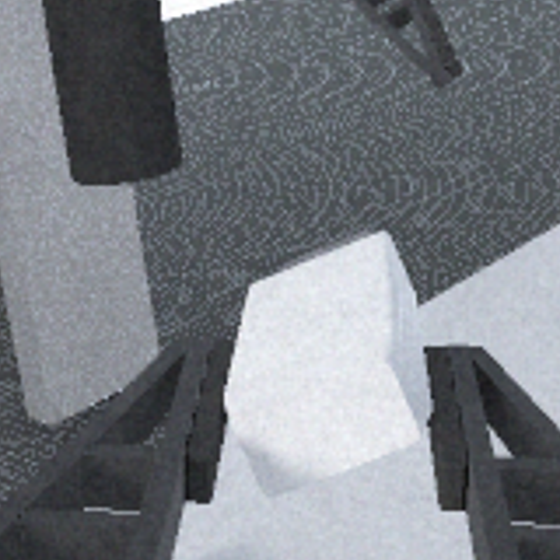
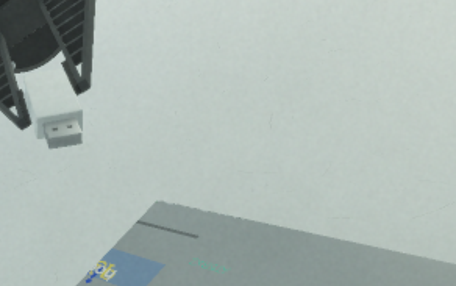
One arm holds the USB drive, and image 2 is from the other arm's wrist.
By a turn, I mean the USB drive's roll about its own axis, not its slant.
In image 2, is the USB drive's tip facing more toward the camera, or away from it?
toward

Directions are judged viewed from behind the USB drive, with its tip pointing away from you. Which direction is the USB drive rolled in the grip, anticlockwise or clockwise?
anticlockwise

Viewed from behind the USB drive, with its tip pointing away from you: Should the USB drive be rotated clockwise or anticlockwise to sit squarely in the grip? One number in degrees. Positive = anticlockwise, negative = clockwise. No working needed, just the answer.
-25

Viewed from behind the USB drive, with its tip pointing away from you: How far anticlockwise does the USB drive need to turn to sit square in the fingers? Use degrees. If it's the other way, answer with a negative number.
-25

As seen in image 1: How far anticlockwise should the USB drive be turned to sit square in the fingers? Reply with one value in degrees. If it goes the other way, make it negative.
-25
